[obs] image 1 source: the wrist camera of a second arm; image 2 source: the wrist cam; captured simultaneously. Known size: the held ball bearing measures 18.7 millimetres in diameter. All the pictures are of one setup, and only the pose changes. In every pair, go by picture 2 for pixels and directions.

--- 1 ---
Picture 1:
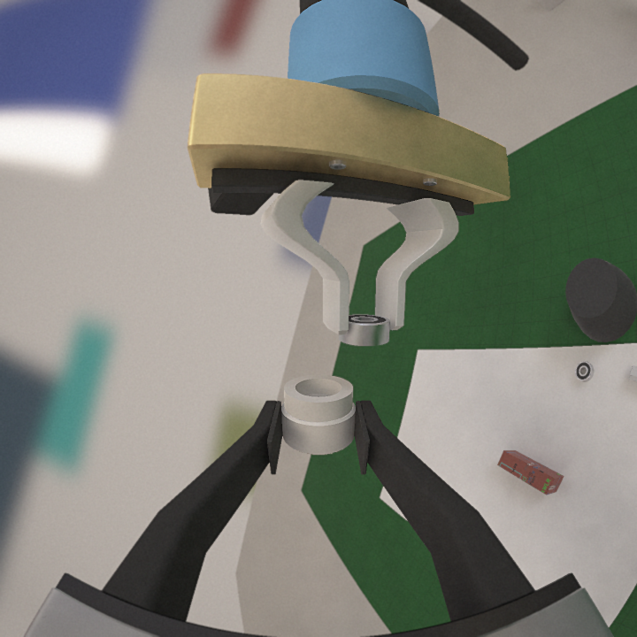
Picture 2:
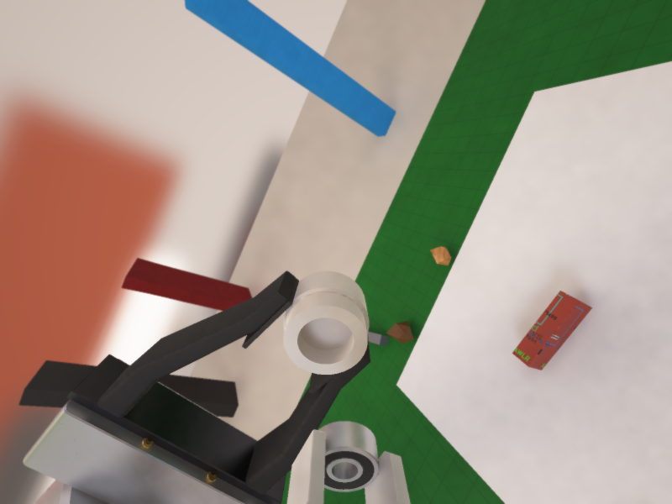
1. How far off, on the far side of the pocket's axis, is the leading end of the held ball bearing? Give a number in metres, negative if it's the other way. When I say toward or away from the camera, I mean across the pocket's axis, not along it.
0.018
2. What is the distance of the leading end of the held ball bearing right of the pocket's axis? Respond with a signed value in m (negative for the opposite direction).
0.006
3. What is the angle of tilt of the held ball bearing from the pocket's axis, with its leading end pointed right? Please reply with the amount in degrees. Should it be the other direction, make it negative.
0.3
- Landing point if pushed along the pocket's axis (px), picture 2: (342, 382)

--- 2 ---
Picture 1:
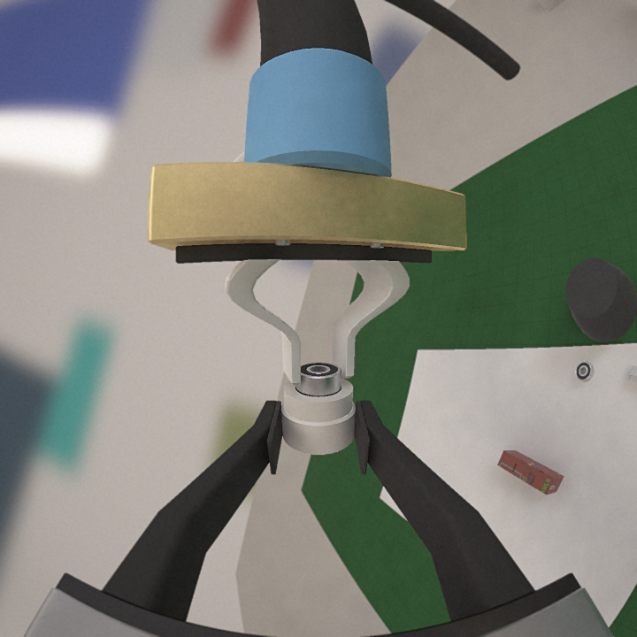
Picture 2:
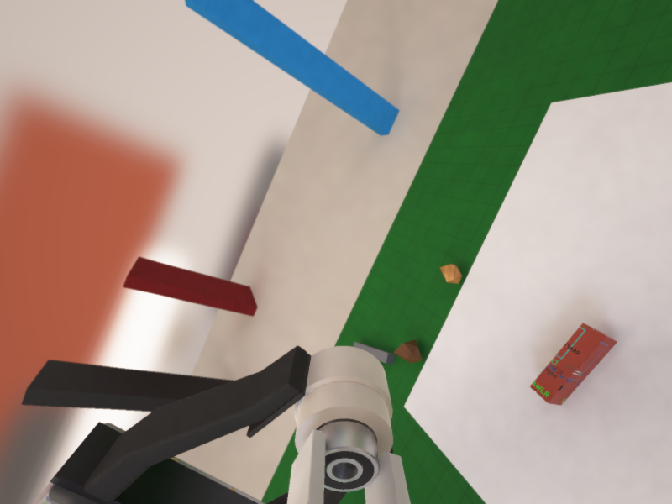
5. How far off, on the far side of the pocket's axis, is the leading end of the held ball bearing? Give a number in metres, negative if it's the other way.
0.000
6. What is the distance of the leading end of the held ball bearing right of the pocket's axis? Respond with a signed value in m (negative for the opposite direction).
0.000
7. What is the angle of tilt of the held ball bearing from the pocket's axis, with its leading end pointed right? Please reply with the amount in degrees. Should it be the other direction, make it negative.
0.0
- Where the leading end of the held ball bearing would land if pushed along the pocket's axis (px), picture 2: (344, 442)

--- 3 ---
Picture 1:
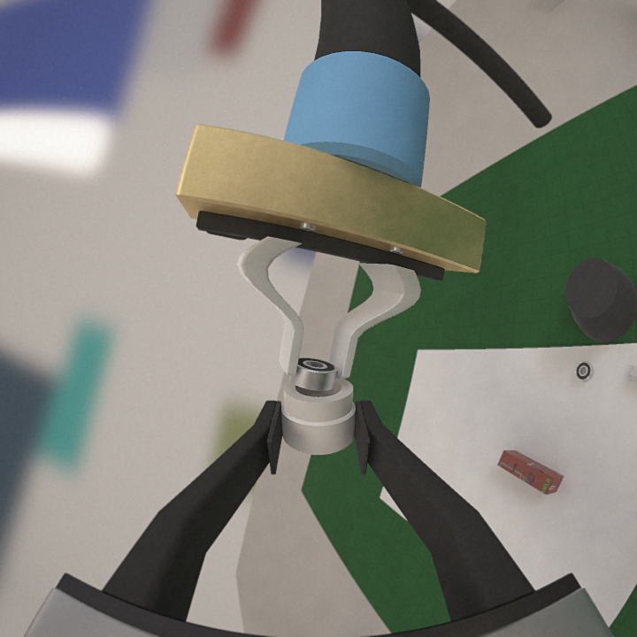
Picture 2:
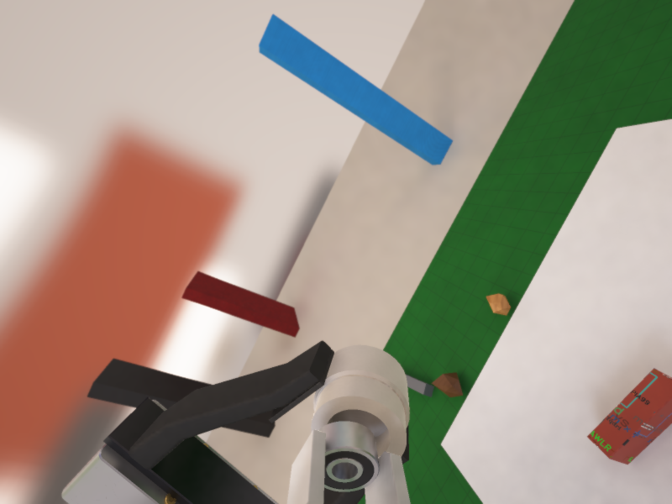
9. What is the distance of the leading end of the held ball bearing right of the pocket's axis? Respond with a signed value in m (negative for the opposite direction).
-0.004
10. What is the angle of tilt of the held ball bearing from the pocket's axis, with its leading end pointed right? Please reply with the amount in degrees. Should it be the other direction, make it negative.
-9.9
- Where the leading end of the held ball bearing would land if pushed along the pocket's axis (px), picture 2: (345, 433)
